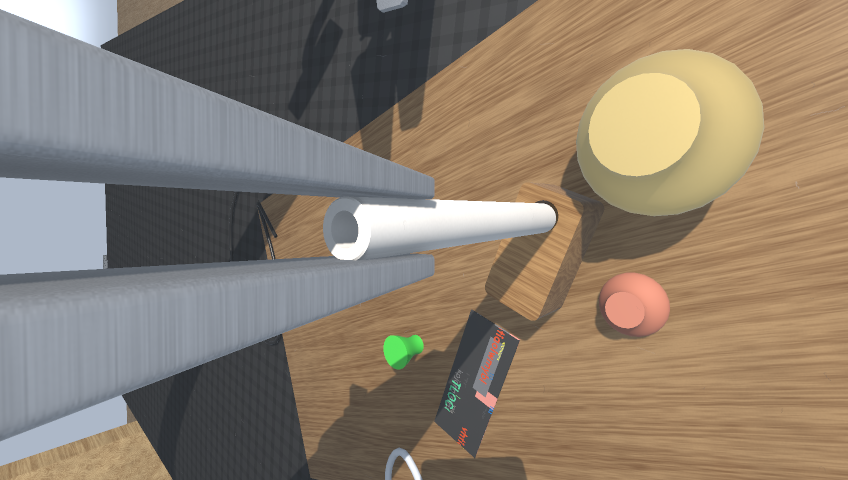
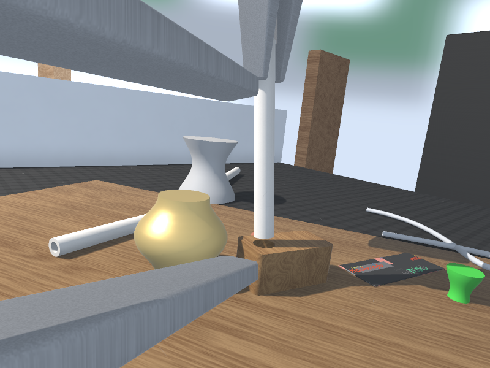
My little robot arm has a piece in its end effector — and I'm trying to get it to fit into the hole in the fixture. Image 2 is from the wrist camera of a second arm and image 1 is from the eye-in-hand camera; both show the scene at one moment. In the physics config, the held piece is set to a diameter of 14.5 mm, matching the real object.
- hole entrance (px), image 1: [542, 216]
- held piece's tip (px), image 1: [540, 218]
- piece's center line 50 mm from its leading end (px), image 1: [499, 220]
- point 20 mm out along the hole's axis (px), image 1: [523, 217]
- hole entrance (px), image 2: [264, 243]
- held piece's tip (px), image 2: [263, 235]
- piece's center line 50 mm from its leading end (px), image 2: [264, 166]
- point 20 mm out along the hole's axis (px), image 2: [267, 216]
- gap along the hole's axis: 5.2 mm
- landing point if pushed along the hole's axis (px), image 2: [262, 242]
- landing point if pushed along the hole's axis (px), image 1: [545, 217]
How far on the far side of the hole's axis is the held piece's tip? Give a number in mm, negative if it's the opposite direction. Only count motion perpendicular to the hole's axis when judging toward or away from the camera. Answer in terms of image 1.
-1.5
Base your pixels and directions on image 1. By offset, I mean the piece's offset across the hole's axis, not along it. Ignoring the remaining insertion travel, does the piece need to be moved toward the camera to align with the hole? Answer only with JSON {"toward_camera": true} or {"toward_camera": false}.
{"toward_camera": false}
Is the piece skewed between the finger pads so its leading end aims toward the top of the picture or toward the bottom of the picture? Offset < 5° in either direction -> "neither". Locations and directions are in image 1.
neither
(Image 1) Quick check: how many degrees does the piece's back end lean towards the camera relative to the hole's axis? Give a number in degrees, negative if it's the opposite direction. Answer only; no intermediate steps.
7
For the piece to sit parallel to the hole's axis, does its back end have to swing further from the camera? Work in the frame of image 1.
yes
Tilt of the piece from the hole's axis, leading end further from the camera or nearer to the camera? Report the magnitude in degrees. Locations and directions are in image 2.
nearer, 4°
